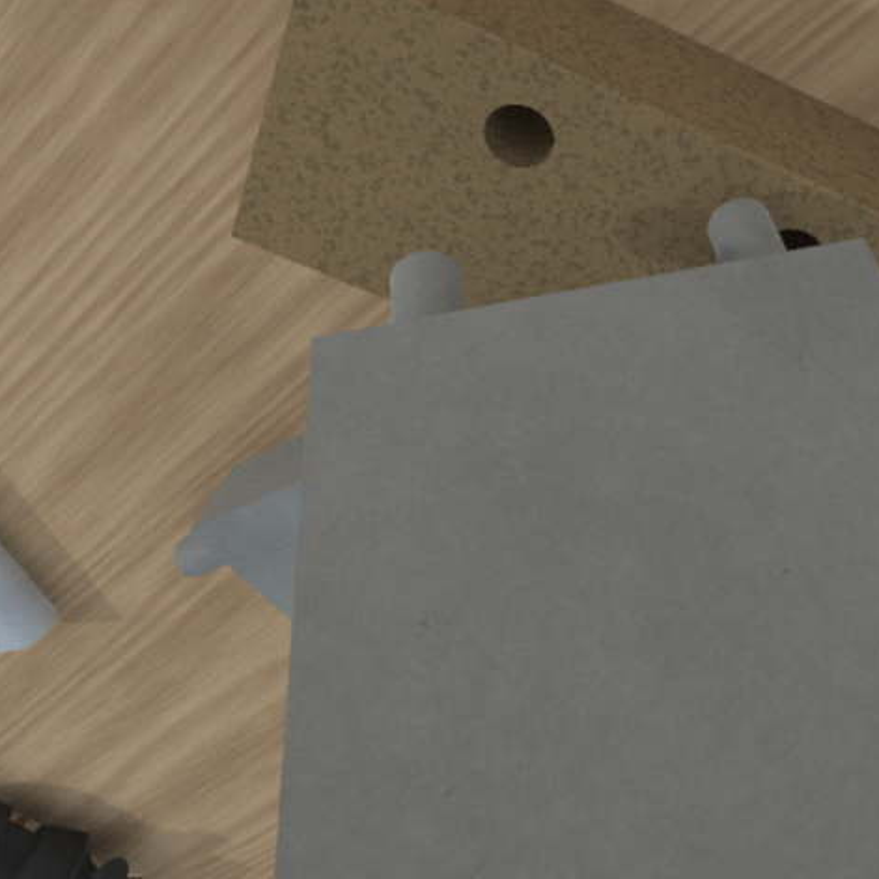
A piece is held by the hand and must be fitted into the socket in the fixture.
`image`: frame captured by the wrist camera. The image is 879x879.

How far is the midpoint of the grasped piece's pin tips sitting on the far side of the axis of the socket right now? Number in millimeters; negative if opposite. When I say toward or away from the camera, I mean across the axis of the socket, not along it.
+5
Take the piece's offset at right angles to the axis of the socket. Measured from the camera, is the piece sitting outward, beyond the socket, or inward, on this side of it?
Outward
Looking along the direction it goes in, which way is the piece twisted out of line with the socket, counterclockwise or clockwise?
It's twisted 26° counterclockwise out of line.
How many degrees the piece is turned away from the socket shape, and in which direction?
26° counterclockwise
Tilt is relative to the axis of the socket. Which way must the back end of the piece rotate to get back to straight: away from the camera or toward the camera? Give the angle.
Toward the camera, 2°
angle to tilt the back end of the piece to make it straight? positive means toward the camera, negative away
+2°
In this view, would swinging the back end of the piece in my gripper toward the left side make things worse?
No
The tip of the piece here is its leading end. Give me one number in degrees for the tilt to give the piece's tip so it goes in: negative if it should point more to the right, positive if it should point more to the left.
-21°
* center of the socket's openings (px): (658, 198)
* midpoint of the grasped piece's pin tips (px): (586, 246)
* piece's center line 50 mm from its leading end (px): (674, 608)
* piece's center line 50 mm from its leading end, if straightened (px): (470, 575)
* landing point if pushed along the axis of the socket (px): (598, 211)
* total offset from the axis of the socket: 8 mm
